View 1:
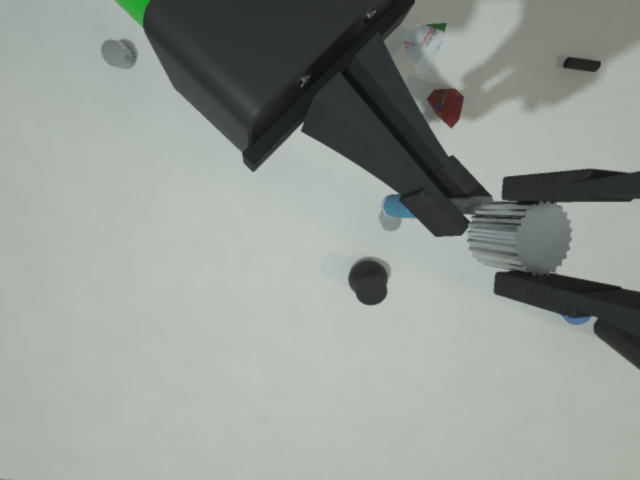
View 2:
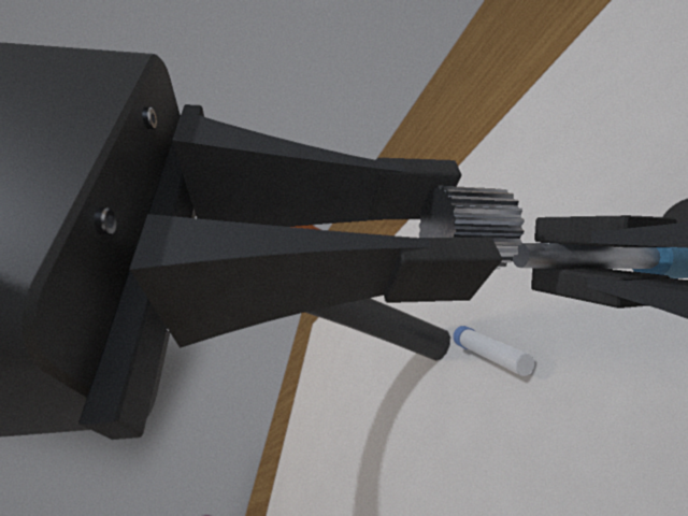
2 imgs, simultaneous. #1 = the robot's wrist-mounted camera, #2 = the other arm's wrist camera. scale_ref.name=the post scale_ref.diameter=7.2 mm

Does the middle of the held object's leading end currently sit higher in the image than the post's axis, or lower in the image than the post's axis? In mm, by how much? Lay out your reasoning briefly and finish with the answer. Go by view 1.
Leading end at [492, 233], post at [487, 205]
Gap along the axis ≈ 2.8 mm
Pushed straight on, it lands at [486, 233]
Its miss has a component of 27.4 px toward the bottom of the picture
Scale that way ≈ 2.66 px/mm
Offset = 27.4 / 2.66 = 10.3 mm
So: Lower, 10.3 mm
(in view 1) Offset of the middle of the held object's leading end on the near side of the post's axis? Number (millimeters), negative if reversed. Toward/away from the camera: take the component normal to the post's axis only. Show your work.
View 1: leading end at [492, 233], post at [487, 205]
View 2: leading end at [496, 229], post at [520, 255]
Let g be the gap along the axis, d the offset away from view 1's camera, and s the offset downward in view 1
s ≈ 10.3 mm
In view 1 it looks 2.2 mm out along the axis: 0.71 g + 0.7 d - 0.04 s = 2.2
In view 2 it looks -7.7 mm across the axis (down is positive): 0.6 d - 0.8 s = -7.7
Solving: g = 2.8 mm, d = 0.9 mm
So: -0.9
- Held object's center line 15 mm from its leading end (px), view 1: [530, 237]
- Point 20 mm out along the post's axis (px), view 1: [538, 205]
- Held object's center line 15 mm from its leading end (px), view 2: [450, 228]
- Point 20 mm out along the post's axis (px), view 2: [454, 254]
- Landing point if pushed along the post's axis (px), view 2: [504, 229]
